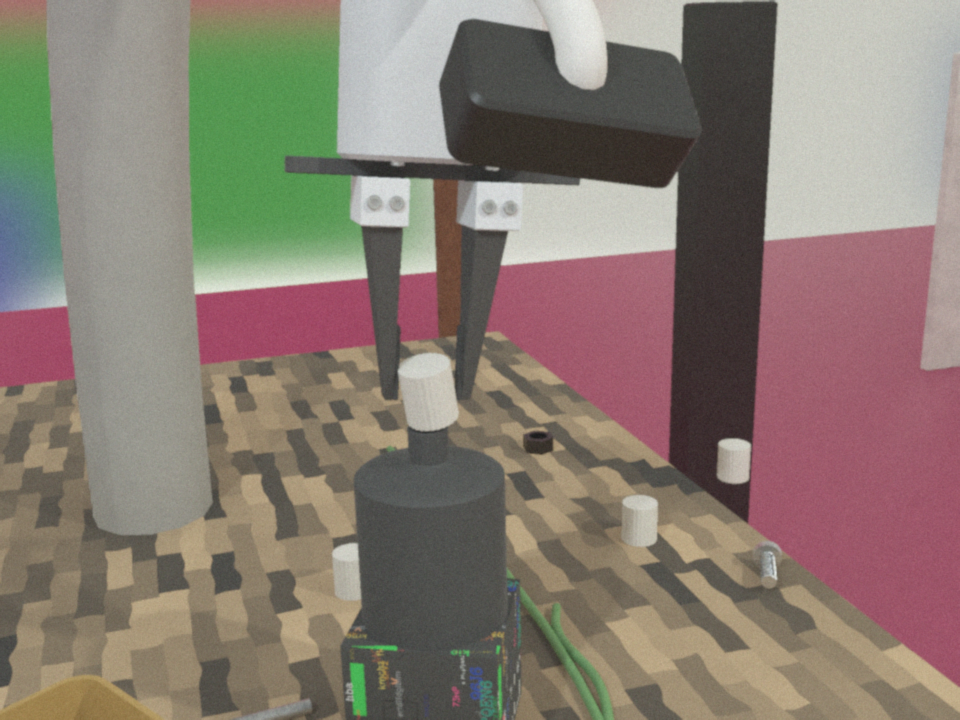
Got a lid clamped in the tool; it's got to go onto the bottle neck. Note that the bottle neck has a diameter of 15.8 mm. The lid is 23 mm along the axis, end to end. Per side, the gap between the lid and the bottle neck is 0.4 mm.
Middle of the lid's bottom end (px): x=432, y=417
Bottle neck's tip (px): x=427, y=426
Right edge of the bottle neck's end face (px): x=447, y=425
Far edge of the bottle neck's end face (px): x=427, y=419
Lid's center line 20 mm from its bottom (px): x=424, y=372
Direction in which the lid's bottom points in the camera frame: [0.13, 0.88, 0.45]
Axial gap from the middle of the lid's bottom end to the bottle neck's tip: 3.3 mm
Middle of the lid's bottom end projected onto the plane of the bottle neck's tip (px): x=433, y=425
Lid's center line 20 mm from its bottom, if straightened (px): x=431, y=368

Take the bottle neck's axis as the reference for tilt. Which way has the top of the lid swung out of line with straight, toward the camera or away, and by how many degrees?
Toward the camera, 10°

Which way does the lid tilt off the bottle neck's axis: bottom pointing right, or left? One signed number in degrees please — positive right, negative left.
7

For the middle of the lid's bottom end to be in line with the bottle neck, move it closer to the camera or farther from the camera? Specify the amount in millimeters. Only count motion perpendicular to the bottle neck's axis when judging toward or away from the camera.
Closer, 1.3 mm

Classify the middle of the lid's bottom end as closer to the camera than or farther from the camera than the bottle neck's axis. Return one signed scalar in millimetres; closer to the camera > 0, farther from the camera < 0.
-1.3
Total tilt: 12°
